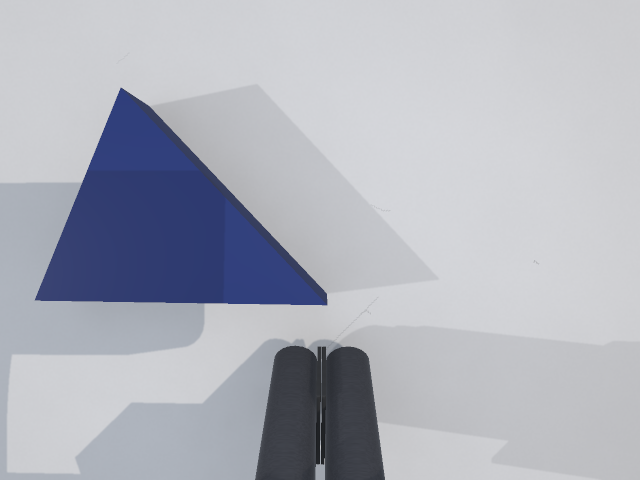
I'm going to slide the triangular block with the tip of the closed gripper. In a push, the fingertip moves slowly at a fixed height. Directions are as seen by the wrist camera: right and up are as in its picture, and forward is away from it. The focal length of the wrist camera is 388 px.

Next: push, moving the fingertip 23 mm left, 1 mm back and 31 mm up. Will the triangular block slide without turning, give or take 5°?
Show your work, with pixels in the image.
The push goes from (321, 380) to (230, 258).
In the image, it goes mostly up.
The center of mass is at (173, 231).
The push's line passes right of the center of mass.
Pushing up, right of the center of mass, turns it counterclockwise.
Answer: No

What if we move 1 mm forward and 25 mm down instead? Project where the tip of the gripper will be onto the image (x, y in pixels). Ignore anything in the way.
(321, 477)

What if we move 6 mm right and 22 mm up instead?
(346, 294)
